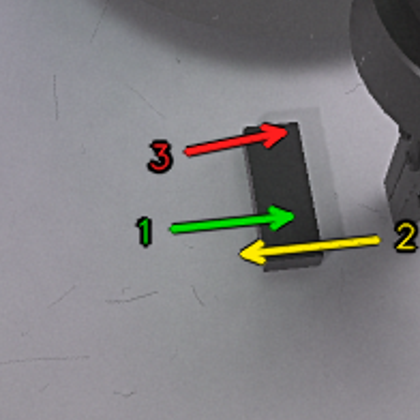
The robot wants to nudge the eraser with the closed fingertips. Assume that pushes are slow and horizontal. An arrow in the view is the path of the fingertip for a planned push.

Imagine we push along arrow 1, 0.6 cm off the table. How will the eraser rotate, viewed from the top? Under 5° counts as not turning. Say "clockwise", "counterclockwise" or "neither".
counterclockwise
